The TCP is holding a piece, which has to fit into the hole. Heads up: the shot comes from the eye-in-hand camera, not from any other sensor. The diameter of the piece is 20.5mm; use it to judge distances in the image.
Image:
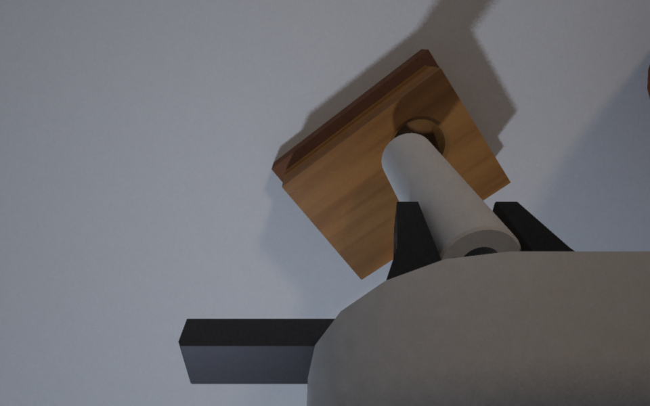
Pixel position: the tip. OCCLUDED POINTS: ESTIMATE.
[407, 158]
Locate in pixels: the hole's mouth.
[419, 146]
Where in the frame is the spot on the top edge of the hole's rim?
[422, 119]
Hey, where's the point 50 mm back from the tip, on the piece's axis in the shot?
[453, 225]
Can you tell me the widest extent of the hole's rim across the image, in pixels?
55 px
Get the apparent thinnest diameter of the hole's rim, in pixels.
50 px
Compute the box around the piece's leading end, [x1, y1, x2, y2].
[381, 133, 433, 182]
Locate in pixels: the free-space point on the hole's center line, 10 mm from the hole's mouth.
[425, 152]
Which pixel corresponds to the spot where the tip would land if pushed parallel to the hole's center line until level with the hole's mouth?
[398, 147]
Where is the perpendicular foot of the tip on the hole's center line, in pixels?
[431, 157]
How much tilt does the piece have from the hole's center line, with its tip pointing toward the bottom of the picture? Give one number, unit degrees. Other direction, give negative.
-6
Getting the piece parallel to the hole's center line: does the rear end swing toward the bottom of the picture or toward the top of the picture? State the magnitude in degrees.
Up, 6°
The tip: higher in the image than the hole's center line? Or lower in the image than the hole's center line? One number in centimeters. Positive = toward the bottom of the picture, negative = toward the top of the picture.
0.03
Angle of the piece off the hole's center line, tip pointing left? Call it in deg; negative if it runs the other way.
2
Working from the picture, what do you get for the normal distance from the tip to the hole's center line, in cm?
0.91 cm
